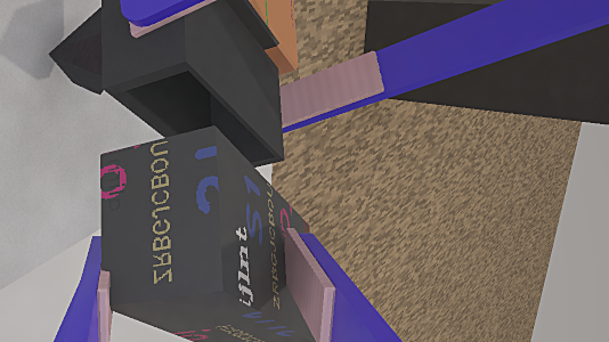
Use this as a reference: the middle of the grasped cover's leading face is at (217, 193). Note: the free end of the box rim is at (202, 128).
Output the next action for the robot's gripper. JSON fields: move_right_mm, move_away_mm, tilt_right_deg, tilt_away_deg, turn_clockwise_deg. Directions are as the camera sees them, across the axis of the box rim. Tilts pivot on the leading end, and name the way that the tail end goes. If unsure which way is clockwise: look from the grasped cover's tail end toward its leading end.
{"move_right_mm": -2.5, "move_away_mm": 12.2, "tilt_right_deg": 0, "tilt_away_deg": 0, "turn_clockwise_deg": -3}

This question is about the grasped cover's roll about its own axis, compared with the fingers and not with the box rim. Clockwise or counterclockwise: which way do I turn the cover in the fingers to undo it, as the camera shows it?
clockwise

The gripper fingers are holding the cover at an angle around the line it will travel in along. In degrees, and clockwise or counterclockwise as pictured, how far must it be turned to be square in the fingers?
26 degrees, clockwise

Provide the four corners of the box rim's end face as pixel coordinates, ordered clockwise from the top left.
(102, 88), (186, 61), (284, 160), (214, 177)

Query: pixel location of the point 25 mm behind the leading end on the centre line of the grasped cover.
(223, 317)

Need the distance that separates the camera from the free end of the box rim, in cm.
17.2 cm

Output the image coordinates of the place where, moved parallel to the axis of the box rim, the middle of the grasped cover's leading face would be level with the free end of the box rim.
(213, 100)

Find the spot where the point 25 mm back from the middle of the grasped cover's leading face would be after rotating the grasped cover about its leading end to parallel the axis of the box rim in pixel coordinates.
(223, 317)
